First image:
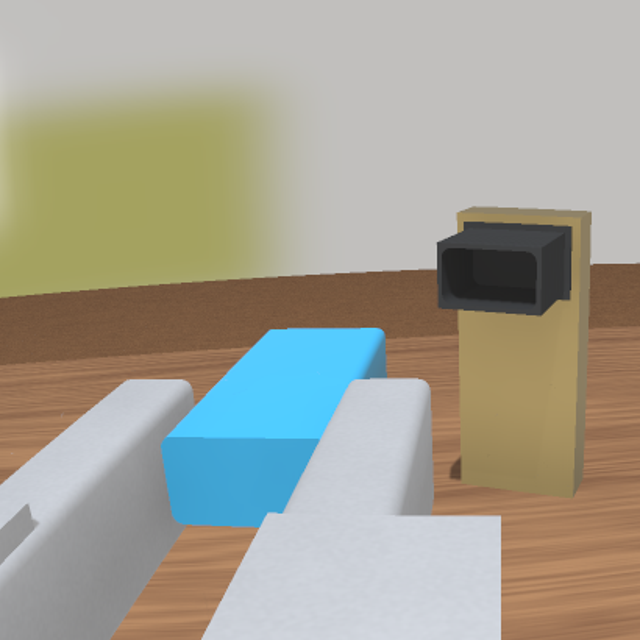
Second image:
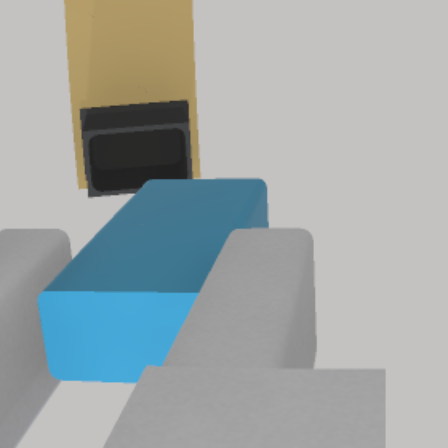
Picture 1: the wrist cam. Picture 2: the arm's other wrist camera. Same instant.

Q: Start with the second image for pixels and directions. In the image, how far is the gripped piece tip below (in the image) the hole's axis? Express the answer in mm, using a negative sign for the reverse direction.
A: -3.7

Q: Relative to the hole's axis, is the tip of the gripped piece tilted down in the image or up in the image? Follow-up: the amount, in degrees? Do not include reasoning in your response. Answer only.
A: up, 1°

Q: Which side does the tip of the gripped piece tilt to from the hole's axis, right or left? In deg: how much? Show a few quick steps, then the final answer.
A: Tip at (206, 212)
50 mm back along its center line: (145, 307)
If it were straight, that would be at (239, 300)
The difference has a component of 93.9 px left
At about 6.33 px/mm, that's 93.9 / 6.33 = 14.8 mm
Its rear end leans asin(14.8 / 50) = 17° that way, so its tip points right
=> right, 17°

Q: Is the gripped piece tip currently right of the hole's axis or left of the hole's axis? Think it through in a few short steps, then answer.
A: Tip at (206, 212), hole at (138, 160)
Gap along the axis ≈ 73.4 mm
Pushed straight in, it lands at (181, 143)
Its miss has a component of 44.0 px right
Scale that way ≈ 3.39 px/mm
Offset = 44.0 / 3.39 = 13.0 mm
=> right

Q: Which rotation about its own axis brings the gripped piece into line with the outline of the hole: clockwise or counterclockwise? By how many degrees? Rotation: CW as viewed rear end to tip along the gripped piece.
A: 0°
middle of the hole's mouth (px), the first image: (488, 278)
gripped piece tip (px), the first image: (326, 361)
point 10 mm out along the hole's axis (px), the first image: (477, 285)
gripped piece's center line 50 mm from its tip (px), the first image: (266, 453)
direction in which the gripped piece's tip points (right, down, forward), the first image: [0.00, -0.33, 0.94]
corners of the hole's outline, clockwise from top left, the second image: (87, 135), (185, 127), (188, 183), (92, 192)
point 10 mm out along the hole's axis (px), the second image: (139, 167)
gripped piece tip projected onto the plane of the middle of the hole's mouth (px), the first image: (446, 288)

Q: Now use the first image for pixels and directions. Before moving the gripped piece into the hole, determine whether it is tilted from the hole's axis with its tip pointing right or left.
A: left

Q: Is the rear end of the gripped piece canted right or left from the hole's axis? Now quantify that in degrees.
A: right, 17°
